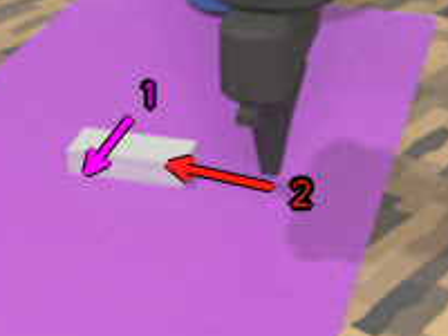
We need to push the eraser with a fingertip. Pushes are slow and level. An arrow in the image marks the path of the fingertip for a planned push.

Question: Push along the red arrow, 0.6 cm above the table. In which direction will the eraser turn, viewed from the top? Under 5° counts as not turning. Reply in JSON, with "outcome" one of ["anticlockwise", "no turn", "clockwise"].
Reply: {"outcome": "no turn"}
